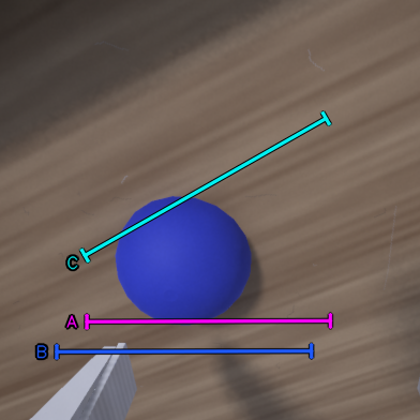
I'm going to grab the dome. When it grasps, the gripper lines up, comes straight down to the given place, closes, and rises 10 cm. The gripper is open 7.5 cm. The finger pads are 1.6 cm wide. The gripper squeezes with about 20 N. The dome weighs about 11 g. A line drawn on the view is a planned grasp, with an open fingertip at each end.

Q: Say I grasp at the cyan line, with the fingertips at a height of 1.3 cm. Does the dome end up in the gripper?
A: No.
